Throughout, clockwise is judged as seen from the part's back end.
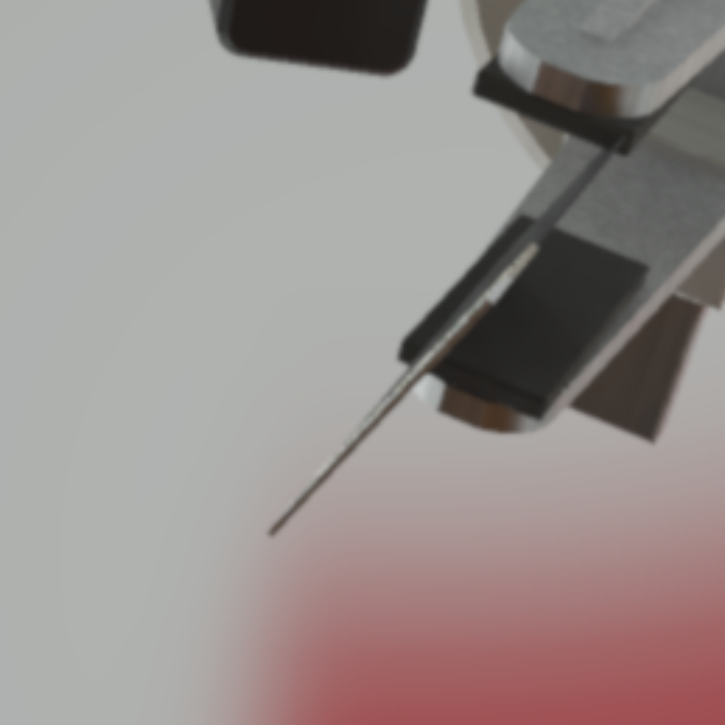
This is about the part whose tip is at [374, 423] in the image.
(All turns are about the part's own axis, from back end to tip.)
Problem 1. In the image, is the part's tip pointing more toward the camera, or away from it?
toward
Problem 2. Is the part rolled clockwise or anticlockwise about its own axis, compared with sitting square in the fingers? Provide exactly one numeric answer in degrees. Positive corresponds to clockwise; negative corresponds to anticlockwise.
-23
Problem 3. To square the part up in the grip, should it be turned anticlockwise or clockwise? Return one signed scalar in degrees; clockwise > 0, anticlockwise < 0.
23
